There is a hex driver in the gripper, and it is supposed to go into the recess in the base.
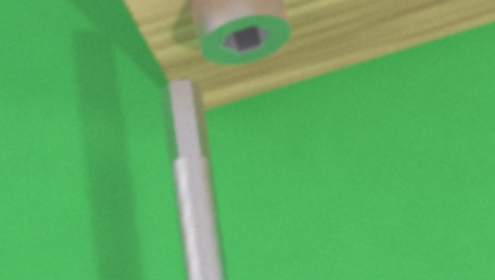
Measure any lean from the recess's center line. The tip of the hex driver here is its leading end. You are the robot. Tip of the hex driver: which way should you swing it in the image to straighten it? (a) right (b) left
b
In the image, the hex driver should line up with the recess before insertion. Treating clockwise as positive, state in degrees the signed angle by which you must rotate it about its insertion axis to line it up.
-11.0°
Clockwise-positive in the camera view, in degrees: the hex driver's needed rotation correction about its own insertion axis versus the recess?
-11.0°
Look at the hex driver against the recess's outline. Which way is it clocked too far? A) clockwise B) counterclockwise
A
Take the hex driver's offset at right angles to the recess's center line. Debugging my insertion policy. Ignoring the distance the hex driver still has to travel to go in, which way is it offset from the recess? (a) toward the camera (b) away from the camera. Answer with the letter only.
b
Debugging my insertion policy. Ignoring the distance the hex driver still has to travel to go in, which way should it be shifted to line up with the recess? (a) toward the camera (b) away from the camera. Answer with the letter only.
a
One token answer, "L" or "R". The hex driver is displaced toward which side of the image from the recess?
L
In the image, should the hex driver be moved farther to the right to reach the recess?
Yes
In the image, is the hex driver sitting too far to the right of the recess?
No
